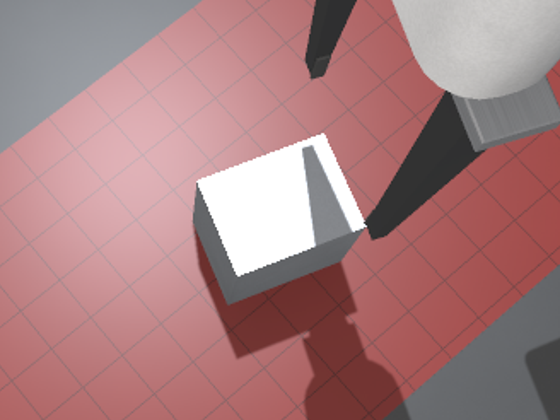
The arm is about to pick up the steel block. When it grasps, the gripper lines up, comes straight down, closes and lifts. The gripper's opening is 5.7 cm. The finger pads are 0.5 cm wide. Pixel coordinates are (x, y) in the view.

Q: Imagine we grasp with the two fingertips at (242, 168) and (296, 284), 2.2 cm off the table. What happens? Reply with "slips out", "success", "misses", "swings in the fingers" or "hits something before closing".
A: success
